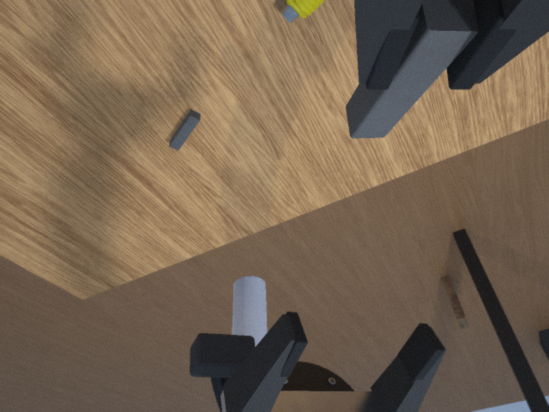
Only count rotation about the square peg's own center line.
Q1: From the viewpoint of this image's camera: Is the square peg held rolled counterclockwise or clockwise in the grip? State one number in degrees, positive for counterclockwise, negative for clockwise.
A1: 5.7
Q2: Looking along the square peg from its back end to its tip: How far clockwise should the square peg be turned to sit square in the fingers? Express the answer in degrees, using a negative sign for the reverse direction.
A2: 5.7
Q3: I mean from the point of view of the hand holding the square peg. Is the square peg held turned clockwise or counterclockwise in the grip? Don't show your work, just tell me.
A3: Counterclockwise
